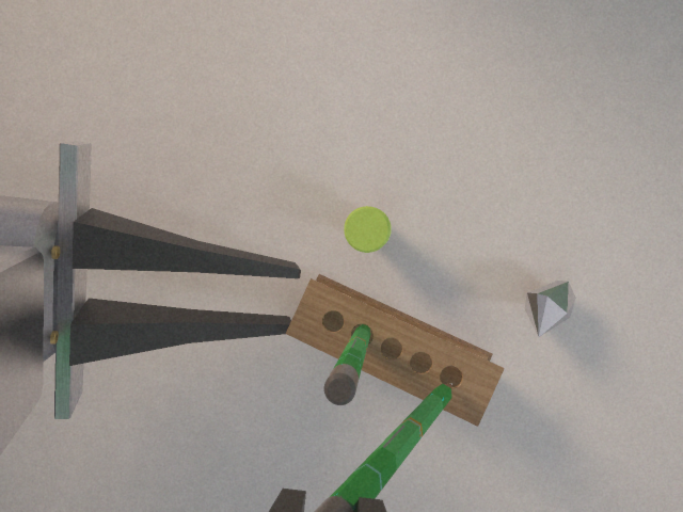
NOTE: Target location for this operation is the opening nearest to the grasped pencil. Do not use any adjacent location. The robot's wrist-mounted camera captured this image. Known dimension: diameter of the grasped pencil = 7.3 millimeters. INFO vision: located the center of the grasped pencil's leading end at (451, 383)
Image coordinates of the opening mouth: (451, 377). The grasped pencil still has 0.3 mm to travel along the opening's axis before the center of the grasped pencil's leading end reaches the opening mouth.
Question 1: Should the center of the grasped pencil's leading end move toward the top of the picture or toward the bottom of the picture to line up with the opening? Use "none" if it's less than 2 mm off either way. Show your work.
Leading end at (451, 383), opening at (451, 377)
Gap along the axis ≈ 0.3 mm
Pushed straight in, it lands at (451, 383)
Its miss has a component of 6.4 px toward the bottom of the picture
Scale that way ≈ 2.35 px/mm
Offset = 6.4 / 2.35 = 2.7 mm
=> Up
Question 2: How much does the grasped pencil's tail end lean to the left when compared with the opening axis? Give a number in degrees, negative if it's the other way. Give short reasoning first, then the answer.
Leading end at (451, 383)
50 mm back along its center line: (421, 418)
If it were straight, that would be at (474, 421)
The difference has a component of 52.2 px to the left
At about 3.16 px/mm, that's 52.2 / 3.16 = 16.5 mm
Its tail end leans asin(16.5 / 50) = 19° that way, so its leading end points to the right
=> 19
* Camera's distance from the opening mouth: 20.3 cm
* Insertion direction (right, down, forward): [0.10, 0.05, 0.99]
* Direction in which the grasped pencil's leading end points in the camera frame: [0.42, 0.04, 0.91]
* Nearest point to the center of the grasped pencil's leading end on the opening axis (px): (451, 377)
